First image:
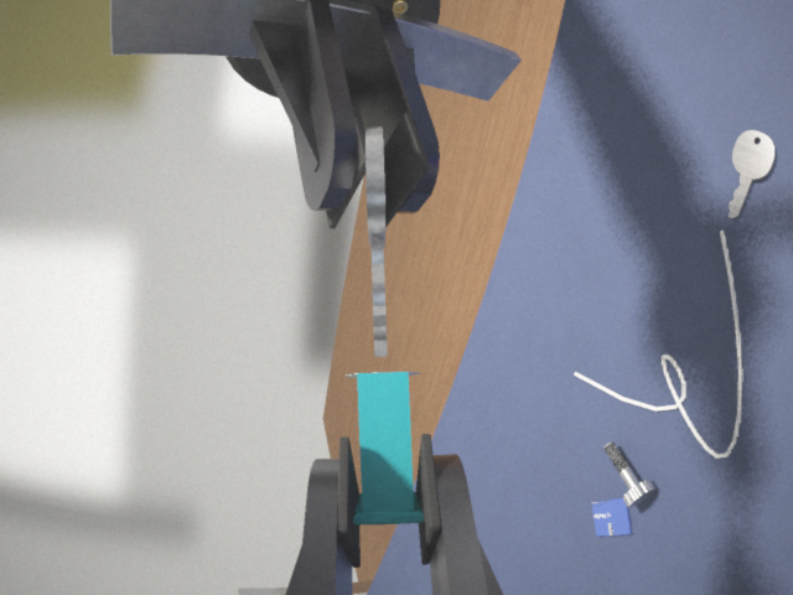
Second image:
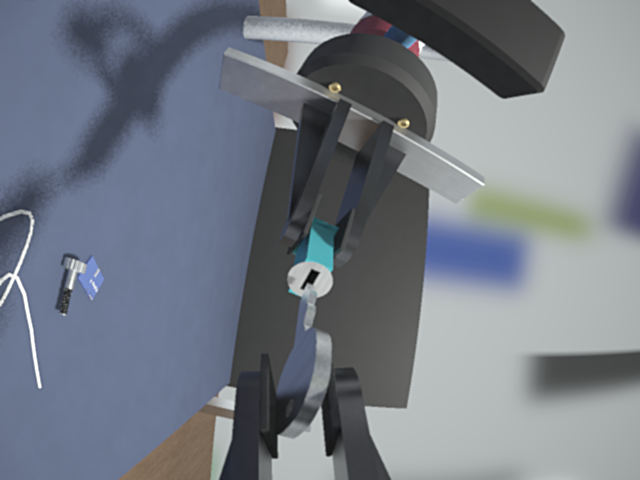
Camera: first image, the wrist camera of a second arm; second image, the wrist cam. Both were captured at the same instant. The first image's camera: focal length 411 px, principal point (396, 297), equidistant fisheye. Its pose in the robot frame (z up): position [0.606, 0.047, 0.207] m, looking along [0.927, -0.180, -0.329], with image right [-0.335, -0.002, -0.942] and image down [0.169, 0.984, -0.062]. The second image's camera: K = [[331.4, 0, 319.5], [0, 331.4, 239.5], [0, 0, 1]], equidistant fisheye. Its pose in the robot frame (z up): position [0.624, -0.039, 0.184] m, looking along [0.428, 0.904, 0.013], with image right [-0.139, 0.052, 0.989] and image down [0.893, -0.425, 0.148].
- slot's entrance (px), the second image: (310, 280)
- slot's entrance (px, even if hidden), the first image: (382, 375)
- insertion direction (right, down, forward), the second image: [0.04, -0.49, 0.87]
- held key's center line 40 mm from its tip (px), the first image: (375, 168)
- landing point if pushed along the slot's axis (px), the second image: (310, 280)
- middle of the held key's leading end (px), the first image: (381, 356)
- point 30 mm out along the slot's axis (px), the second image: (301, 354)
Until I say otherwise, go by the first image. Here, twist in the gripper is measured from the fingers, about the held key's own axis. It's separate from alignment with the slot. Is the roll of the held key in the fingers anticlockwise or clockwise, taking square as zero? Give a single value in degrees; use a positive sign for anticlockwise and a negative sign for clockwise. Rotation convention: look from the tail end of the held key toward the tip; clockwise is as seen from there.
-24
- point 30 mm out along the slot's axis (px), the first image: (378, 225)
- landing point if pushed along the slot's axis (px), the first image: (381, 375)
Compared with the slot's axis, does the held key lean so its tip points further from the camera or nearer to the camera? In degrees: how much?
0 degrees
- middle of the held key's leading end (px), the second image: (309, 287)
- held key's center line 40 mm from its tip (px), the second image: (298, 400)
